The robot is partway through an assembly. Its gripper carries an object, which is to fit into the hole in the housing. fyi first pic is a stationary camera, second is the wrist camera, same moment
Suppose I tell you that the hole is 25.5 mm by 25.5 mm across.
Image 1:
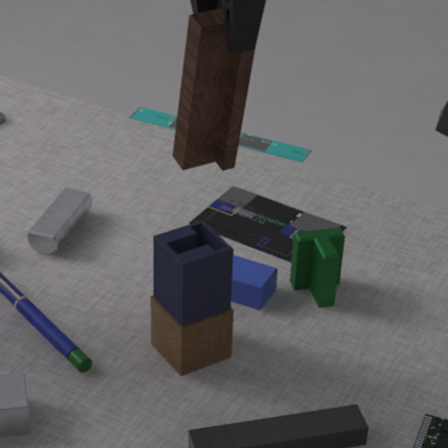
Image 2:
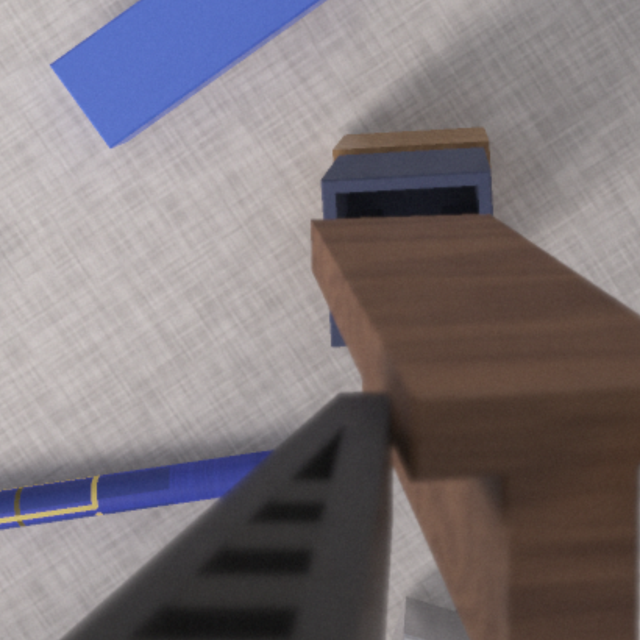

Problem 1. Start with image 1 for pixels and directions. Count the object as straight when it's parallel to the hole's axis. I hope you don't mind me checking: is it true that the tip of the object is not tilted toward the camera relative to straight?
Yes

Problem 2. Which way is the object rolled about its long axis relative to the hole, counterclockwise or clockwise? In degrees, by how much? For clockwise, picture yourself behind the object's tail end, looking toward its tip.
3 degrees clockwise

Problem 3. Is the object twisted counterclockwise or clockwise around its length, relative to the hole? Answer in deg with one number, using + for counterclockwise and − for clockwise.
-3

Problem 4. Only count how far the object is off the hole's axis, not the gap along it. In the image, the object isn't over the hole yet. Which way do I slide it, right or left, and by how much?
Left, 2.6 mm

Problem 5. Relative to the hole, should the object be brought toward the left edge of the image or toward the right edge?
It should be brought toward the left edge.

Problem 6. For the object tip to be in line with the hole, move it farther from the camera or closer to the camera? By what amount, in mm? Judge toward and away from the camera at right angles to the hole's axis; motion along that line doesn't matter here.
1.6 mm closer

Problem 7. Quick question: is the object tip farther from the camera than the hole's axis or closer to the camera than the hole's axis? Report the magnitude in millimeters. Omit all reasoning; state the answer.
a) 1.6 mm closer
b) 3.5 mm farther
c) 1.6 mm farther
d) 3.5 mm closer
c

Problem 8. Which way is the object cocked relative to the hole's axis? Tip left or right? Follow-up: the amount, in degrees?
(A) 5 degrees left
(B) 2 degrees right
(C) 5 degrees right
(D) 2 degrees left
A

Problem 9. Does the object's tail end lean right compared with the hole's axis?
Yes
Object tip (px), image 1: (200, 158)
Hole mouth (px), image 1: (193, 241)
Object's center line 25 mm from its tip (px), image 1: (205, 117)
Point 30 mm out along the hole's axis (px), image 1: (194, 192)
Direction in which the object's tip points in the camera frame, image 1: [-0.13, 0.62, 0.77]
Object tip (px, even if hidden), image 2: (401, 305)
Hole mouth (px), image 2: (410, 259)
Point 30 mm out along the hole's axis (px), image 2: (405, 297)
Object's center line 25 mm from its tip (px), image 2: (435, 352)
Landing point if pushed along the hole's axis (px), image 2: (410, 242)
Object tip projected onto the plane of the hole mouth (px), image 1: (198, 240)
